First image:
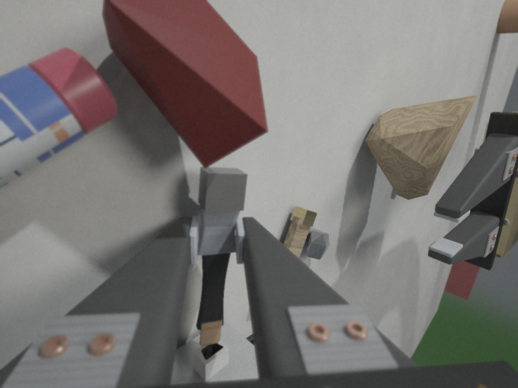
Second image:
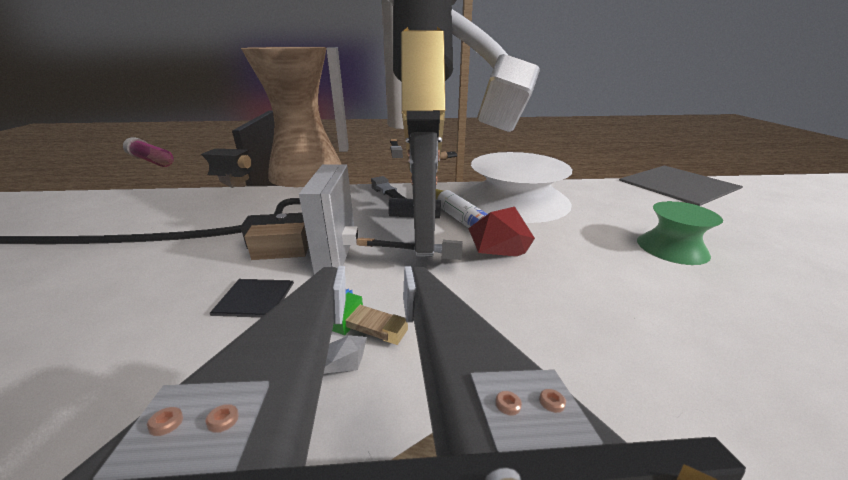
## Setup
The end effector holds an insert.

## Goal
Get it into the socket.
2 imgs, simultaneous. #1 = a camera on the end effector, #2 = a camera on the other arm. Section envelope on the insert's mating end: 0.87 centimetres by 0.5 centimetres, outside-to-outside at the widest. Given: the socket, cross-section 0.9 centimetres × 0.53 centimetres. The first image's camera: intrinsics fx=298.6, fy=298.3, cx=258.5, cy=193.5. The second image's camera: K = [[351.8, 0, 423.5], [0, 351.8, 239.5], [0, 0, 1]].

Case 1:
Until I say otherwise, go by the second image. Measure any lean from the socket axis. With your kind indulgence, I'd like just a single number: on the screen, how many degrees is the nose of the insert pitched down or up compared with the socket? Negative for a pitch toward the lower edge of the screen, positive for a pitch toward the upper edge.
+5°
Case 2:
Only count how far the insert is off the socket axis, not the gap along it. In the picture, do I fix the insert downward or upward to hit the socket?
Fix it upward in the picture.
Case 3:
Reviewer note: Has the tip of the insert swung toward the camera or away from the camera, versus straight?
The tip has swung 5° away from the camera.
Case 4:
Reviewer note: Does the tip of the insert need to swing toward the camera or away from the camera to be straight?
The tip needs to swing 5° toward the camera.
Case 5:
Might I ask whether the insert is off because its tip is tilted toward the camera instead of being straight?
No
